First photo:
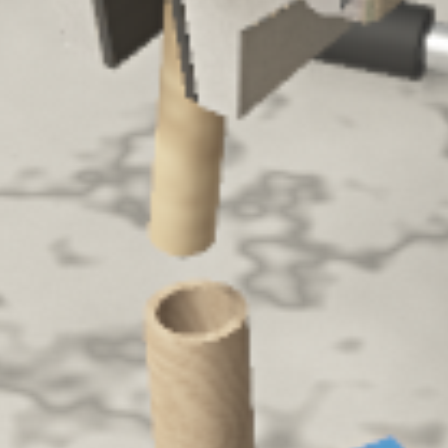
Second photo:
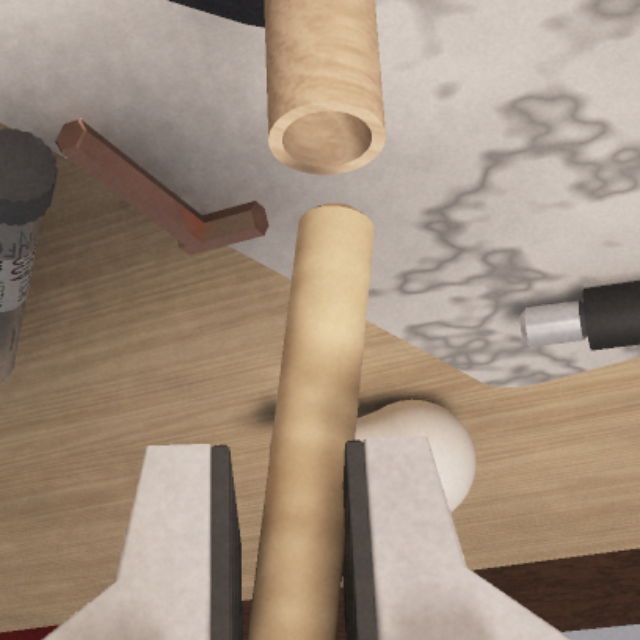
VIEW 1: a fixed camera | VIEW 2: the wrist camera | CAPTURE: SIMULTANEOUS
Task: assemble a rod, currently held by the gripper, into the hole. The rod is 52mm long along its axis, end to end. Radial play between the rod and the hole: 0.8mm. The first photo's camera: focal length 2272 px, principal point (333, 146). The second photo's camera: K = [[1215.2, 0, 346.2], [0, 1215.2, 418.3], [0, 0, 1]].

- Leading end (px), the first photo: (181, 241)
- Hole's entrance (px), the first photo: (195, 310)
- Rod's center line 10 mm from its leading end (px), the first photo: (187, 169)
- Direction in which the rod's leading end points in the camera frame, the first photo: [-0.10, 0.79, 0.61]
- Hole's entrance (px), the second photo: (327, 139)
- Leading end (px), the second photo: (337, 218)
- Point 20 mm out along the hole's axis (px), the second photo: (337, 318)
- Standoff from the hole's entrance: 10 mm
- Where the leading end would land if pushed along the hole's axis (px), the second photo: (332, 134)
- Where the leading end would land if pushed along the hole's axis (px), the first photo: (186, 312)

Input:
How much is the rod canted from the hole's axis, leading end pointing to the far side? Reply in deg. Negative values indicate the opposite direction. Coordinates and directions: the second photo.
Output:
-1

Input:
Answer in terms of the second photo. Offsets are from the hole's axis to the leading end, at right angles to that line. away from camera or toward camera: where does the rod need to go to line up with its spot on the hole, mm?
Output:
away from camera, 1 mm

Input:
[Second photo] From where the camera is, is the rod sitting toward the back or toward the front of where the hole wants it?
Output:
front

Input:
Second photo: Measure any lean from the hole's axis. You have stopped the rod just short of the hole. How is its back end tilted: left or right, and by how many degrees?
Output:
Left, 8°

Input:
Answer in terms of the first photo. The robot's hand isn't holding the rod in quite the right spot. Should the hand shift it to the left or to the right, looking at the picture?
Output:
It should shift it to the right.

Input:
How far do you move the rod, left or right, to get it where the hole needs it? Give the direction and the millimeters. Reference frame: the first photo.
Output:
1 mm right
